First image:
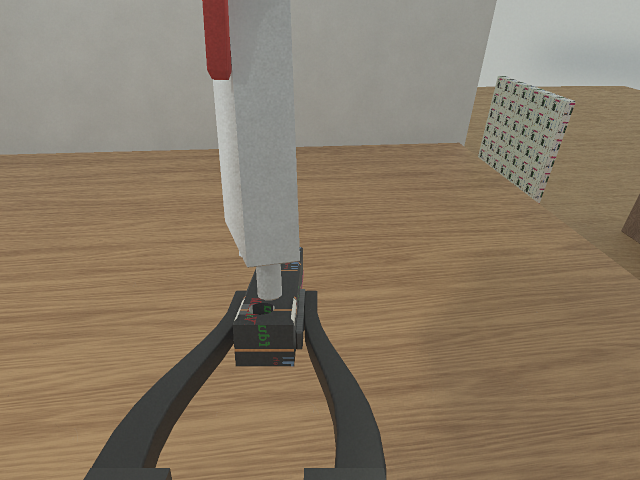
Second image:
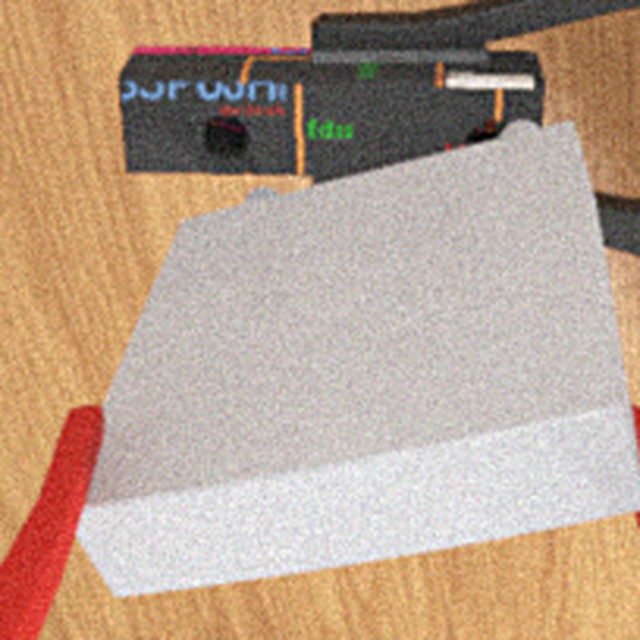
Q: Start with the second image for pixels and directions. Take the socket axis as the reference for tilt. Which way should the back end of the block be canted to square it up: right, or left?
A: It should be canted right.
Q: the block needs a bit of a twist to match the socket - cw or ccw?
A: cw
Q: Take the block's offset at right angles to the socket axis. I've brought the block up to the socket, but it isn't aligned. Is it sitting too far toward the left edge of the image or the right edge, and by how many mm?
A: The right edge, 6.0 mm
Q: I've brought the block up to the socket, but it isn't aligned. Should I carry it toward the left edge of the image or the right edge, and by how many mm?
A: The left edge, 6.0 mm
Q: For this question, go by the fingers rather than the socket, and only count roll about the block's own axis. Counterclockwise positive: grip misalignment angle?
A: +18°
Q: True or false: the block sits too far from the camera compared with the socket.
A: True
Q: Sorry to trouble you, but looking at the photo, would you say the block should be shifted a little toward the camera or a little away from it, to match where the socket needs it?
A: toward
